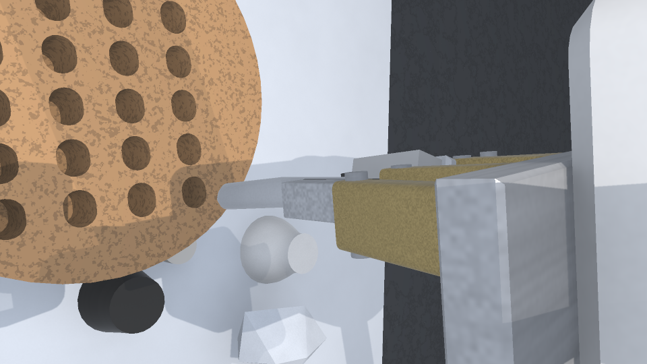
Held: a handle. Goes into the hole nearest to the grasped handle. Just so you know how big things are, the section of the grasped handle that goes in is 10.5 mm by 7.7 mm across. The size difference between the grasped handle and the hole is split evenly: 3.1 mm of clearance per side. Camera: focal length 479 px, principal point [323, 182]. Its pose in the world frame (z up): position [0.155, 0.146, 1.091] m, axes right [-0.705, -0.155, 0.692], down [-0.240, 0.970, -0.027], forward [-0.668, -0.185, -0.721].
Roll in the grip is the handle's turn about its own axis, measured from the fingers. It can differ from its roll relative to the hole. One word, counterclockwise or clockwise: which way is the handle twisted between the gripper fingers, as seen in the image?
clockwise
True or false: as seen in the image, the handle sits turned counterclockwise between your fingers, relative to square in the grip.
False
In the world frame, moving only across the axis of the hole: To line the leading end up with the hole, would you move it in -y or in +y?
+y
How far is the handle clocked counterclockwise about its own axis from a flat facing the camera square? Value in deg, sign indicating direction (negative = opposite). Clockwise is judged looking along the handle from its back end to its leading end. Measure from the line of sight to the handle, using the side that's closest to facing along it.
-16
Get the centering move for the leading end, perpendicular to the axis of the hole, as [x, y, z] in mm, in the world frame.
[6.6, 2.7, 0.0]
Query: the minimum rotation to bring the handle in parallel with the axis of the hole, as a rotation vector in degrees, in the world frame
[-1, -2, 0]
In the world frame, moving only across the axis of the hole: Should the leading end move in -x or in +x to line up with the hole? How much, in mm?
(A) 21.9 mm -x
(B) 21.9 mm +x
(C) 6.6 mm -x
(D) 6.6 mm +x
D
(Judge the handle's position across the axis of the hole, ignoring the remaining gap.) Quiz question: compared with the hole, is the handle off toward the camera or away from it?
Away from it
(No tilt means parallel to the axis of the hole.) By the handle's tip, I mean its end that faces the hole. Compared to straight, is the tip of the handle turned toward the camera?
No
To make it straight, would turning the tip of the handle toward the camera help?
Yes
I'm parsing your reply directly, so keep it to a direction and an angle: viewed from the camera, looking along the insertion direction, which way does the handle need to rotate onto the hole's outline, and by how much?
counterclockwise 20°
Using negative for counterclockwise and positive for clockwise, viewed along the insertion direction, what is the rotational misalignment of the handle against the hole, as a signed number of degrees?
+20°
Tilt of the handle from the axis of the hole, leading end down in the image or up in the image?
down
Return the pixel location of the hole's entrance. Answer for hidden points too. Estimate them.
[142, 199]
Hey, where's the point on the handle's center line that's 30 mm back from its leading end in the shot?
[265, 193]
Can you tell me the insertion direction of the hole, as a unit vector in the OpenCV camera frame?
[-0.69, 0.03, 0.72]
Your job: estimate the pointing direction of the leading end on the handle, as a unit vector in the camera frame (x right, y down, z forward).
[-0.67, 0.06, 0.74]
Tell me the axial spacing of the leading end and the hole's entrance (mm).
60.8 mm
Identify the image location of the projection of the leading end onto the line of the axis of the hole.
[207, 199]
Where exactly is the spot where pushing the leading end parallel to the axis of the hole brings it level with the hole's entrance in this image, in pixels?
[156, 197]
